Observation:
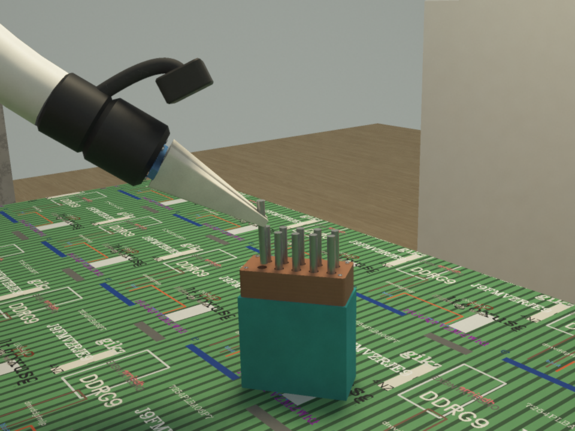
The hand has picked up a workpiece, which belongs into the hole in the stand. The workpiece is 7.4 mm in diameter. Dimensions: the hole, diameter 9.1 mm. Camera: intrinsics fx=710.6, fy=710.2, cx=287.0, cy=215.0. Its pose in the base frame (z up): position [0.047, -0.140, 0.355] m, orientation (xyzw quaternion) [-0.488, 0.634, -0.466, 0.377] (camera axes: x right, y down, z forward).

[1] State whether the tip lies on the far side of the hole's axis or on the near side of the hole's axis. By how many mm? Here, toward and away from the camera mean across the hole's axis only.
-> Hard to tell from this view: probably between 12.0 mm to the near side and 0.0 mm. I'd look again from closer, or from another side.
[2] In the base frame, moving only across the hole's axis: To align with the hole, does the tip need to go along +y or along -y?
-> +y
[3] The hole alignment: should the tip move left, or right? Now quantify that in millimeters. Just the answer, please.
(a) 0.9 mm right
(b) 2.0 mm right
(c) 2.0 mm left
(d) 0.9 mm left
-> c
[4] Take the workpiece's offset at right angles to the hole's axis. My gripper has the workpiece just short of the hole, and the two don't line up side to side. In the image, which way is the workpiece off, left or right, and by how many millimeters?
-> Right, 2.0 mm
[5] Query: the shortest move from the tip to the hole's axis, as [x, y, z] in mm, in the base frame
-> [2.1, 1.6, 0.0]
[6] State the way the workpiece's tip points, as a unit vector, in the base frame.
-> [0.00, -0.02, -1.00]
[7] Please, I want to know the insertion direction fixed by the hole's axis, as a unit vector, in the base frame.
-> [0.00, 0.00, -1.00]
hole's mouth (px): (262, 267)
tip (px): (264, 263)
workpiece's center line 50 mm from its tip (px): (261, 211)
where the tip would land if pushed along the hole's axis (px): (264, 267)
